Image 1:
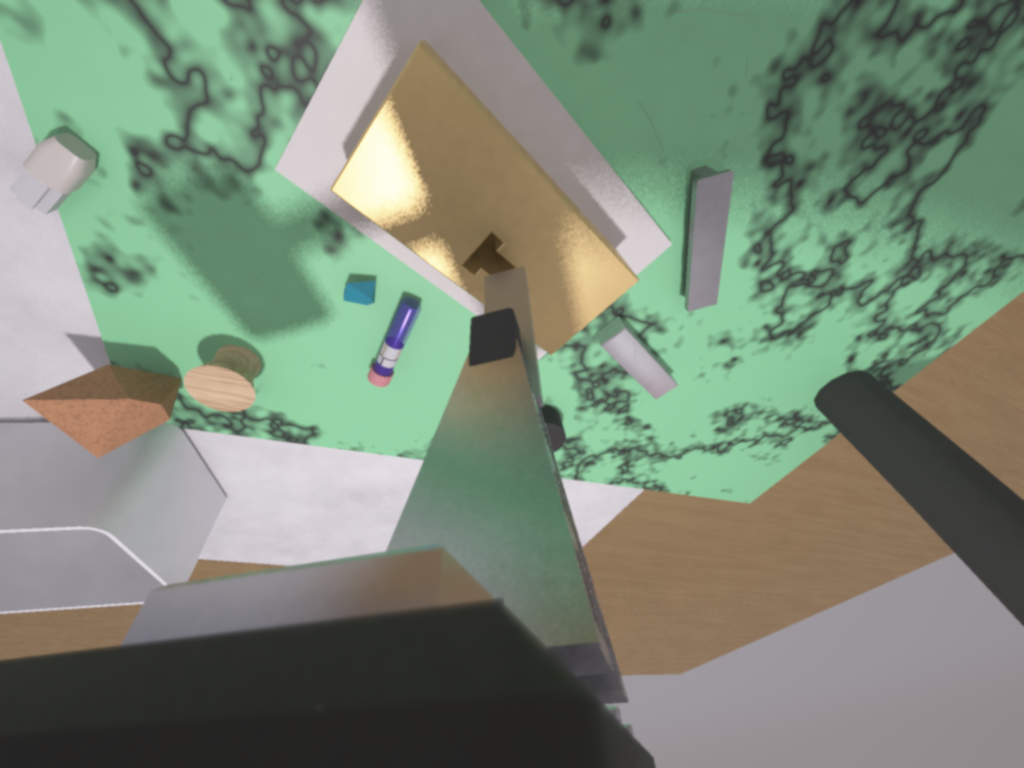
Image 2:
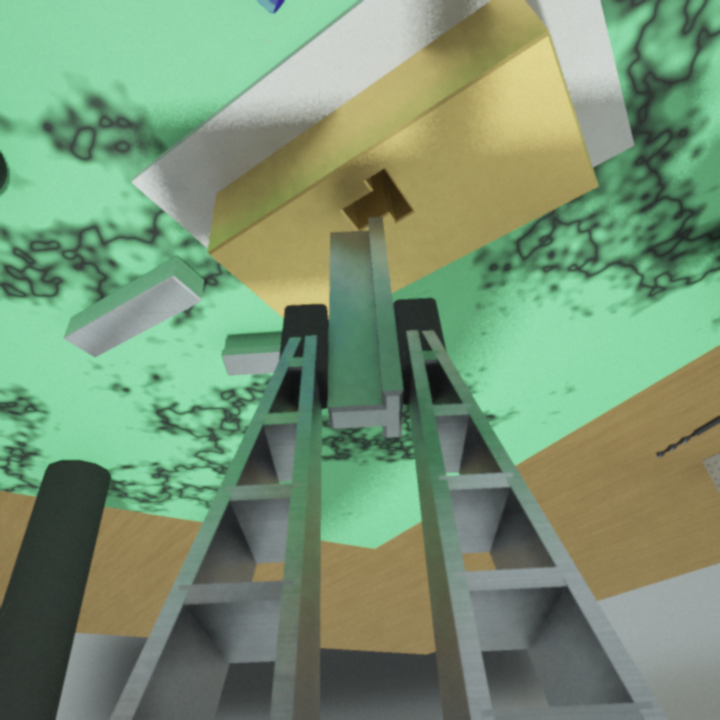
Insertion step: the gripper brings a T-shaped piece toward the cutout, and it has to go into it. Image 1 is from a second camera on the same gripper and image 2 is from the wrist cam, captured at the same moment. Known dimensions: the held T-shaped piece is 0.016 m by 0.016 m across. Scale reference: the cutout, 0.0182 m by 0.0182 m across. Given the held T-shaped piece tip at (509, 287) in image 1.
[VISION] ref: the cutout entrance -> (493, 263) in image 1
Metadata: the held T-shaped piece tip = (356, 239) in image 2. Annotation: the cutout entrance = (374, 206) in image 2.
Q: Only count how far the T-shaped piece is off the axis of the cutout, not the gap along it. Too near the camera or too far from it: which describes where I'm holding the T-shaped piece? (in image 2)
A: Too far from it.
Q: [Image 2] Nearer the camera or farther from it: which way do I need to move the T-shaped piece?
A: Nearer the camera.
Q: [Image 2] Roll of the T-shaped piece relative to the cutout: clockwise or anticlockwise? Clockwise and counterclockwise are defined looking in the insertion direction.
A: clockwise
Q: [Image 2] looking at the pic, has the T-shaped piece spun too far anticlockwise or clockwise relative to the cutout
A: clockwise
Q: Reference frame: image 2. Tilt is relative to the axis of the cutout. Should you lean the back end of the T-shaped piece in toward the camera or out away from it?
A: away
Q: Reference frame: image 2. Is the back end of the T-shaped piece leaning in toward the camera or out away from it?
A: toward
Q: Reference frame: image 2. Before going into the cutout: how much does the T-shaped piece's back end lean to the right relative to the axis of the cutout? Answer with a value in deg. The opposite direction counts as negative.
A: -2.3
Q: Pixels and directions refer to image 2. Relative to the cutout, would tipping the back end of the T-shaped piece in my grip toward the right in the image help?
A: Yes
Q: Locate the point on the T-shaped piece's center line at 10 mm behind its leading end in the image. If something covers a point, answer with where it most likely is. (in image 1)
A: (510, 301)
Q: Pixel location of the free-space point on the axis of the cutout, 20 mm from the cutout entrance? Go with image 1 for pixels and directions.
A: (497, 287)
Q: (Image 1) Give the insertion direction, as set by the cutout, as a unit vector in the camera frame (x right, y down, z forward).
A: [-0.11, -0.66, 0.74]
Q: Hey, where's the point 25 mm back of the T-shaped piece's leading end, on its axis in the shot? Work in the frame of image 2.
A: (359, 290)
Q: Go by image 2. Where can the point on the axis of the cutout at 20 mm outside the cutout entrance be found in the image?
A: (381, 246)
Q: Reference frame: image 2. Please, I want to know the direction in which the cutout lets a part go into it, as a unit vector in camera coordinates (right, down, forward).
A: [-0.08, -0.77, 0.63]
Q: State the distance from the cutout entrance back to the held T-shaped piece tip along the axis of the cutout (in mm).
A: 10.9
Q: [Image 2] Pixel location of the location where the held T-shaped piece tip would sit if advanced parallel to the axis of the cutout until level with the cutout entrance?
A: (354, 218)
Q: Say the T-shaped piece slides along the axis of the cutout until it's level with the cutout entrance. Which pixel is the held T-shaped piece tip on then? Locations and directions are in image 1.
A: (506, 275)
